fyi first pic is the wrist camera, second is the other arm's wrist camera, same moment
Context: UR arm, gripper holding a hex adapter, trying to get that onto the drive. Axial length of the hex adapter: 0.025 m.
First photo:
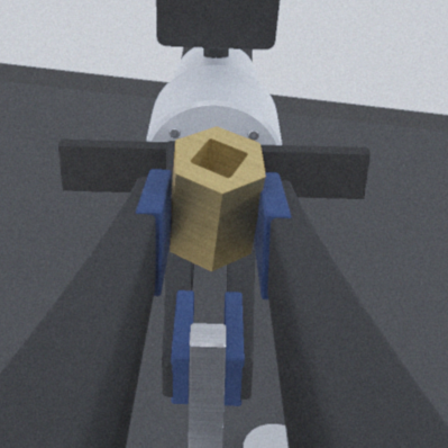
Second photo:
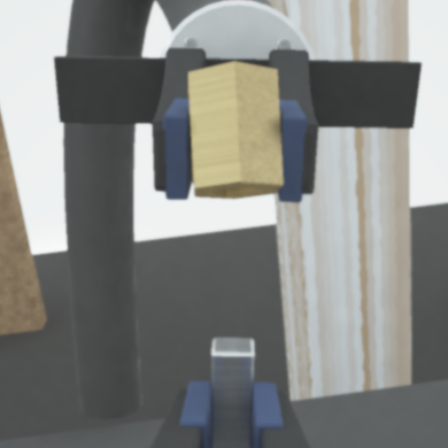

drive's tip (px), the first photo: (208, 333)
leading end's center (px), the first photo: (209, 235)
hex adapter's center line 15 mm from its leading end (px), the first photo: (215, 190)
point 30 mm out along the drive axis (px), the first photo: (210, 231)
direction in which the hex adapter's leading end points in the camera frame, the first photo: [-0.08, 0.80, 0.59]
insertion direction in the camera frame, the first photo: [-0.02, 0.96, 0.28]
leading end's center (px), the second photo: (237, 191)
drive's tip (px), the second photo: (233, 344)
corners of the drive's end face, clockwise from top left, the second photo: (215, 337), (250, 338), (251, 352), (214, 351)
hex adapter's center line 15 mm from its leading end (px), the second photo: (233, 124)
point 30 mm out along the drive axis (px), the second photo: (235, 215)
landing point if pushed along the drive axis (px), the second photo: (234, 330)
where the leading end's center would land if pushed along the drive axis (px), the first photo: (206, 353)

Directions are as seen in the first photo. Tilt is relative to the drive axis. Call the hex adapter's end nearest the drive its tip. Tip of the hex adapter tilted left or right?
Left

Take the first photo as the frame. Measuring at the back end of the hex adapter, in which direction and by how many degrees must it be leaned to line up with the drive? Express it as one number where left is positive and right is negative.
+4.0°

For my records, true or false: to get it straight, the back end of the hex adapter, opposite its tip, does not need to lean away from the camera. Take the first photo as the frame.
False

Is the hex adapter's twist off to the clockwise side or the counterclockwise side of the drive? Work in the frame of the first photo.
clockwise

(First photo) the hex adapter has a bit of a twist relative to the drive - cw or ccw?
cw

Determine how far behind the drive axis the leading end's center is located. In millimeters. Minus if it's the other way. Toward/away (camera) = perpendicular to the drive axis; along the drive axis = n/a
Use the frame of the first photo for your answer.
-8.5

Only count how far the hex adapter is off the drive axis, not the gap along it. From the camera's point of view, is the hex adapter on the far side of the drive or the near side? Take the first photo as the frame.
The near side

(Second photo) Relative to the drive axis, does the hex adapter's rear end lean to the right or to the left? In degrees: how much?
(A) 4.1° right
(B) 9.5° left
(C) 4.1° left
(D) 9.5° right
C

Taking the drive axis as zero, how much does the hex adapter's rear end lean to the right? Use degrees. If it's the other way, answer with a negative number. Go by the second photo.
-4.1
